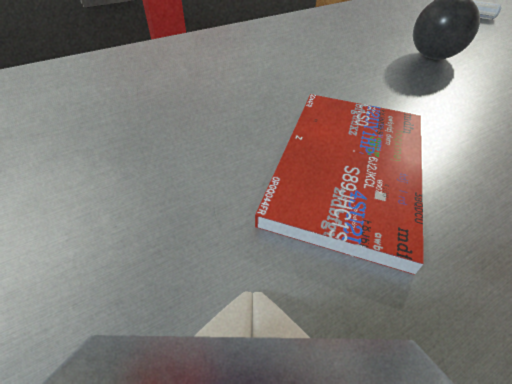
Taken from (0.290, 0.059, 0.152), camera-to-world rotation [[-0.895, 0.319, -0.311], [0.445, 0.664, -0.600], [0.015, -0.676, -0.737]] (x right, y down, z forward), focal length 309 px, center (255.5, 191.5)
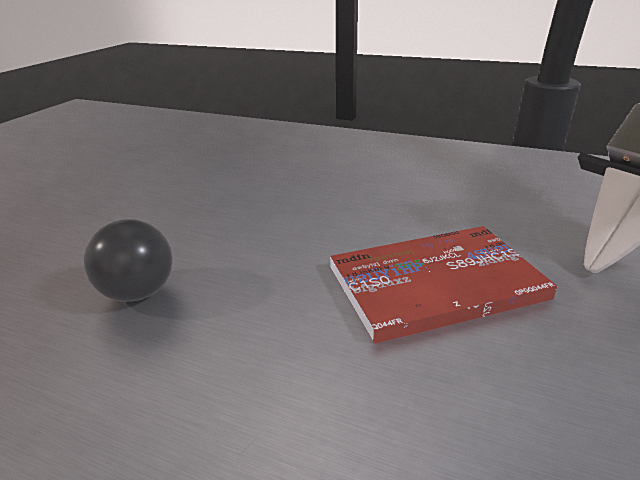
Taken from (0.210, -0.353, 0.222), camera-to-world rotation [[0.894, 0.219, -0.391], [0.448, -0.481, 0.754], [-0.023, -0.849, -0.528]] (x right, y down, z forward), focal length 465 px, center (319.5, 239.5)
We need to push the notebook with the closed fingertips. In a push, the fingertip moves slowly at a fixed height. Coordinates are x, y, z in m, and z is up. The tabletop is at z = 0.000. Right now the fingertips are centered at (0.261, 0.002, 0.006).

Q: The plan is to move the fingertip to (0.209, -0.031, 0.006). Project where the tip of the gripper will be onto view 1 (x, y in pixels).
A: (305, 213)

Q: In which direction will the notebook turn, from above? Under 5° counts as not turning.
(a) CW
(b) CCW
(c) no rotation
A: c
